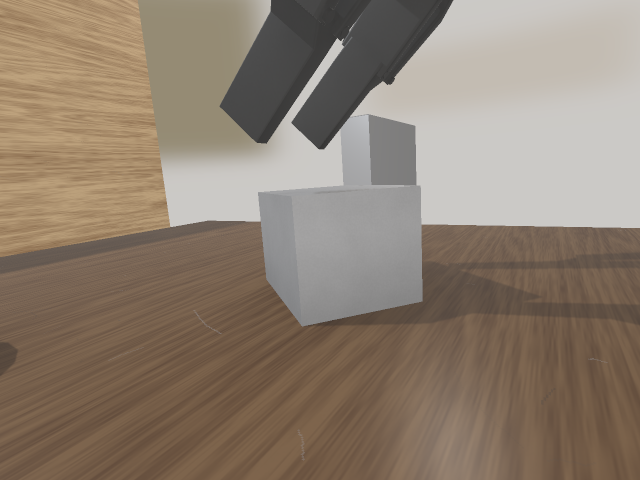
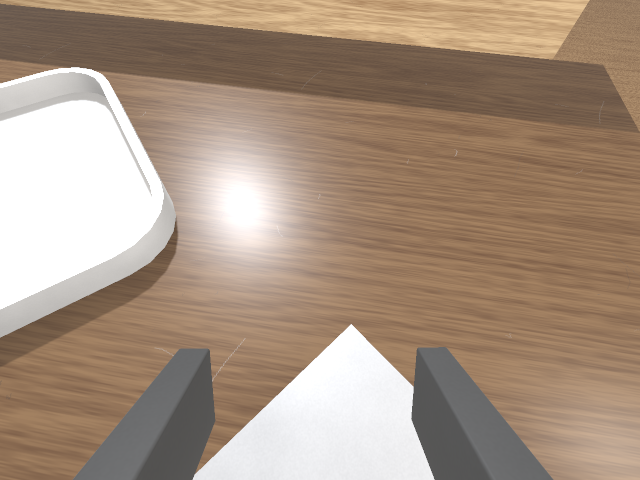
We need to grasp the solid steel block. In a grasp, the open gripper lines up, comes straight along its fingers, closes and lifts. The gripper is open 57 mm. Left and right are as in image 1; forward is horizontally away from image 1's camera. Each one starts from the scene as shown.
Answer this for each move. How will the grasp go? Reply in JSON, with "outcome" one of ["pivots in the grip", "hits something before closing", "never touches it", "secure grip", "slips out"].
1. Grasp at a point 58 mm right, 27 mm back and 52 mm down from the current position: {"outcome": "slips out"}
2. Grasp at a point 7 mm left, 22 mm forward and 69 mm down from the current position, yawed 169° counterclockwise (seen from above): {"outcome": "slips out"}
